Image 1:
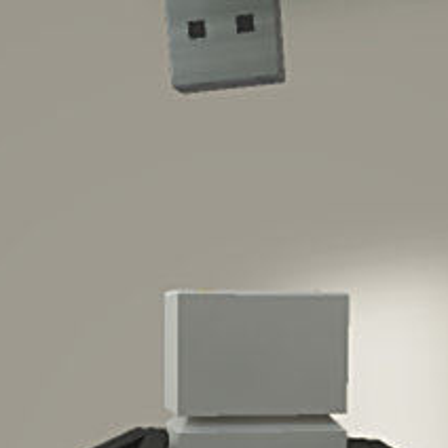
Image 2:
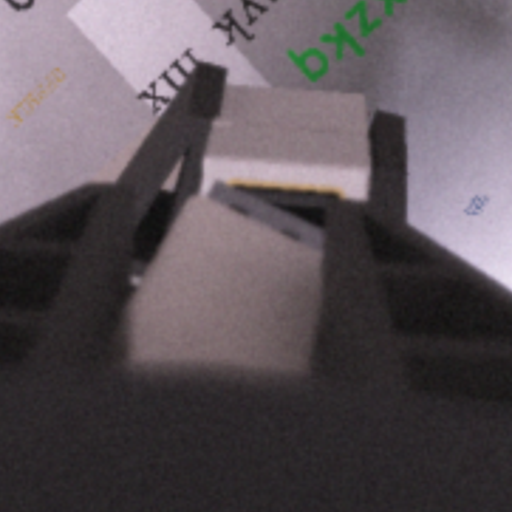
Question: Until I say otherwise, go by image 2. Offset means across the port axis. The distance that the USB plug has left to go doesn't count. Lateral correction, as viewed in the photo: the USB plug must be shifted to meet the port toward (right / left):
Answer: Right
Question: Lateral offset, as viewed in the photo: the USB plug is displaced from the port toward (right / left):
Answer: Left
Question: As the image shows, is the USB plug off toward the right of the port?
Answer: No
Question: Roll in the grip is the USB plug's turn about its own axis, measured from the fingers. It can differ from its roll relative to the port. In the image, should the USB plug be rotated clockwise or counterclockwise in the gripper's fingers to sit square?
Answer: counterclockwise
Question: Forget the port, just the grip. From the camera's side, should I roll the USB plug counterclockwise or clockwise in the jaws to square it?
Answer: counterclockwise
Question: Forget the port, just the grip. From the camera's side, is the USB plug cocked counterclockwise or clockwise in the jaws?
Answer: clockwise
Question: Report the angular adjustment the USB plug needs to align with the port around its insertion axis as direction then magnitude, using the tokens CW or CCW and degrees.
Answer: CCW 21
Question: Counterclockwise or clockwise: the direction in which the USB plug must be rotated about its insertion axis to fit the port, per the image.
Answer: counterclockwise
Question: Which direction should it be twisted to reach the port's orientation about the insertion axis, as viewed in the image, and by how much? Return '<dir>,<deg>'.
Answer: counterclockwise,21
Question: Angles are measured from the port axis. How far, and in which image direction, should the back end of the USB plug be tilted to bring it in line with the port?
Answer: 5° to the right
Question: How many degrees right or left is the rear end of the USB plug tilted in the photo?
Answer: 5° left.
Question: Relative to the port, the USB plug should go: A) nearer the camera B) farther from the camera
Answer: B
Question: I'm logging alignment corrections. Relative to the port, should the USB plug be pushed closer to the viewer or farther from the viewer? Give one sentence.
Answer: It should be pushed farther from the viewer.
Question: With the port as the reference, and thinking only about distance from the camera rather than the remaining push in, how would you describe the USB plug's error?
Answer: Closer to the camera than the target
